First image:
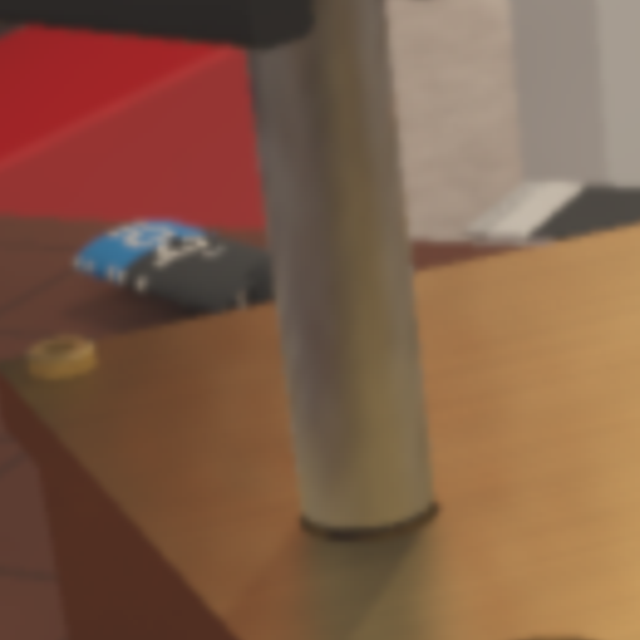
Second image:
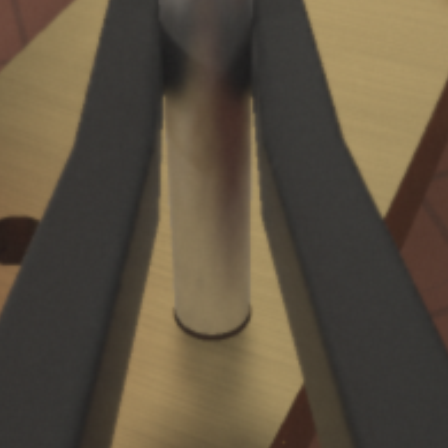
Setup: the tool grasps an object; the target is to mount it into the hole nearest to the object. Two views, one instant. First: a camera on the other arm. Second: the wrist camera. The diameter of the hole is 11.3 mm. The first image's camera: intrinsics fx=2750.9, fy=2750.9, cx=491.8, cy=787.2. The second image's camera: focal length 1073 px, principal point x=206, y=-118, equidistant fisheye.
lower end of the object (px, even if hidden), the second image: x=212, y=310
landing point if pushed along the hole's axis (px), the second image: x=212, y=311
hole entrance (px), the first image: x=369, y=514
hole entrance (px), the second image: x=212, y=311
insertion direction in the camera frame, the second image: [0.02, 0.90, 0.44]
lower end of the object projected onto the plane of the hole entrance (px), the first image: x=369, y=514

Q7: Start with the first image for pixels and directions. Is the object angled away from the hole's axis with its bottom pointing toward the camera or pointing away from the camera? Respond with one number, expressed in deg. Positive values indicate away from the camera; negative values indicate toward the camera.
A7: 0
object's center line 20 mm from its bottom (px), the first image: x=342, y=270
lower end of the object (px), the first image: x=369, y=512
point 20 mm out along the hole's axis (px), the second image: x=210, y=213
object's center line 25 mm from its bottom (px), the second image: x=209, y=184
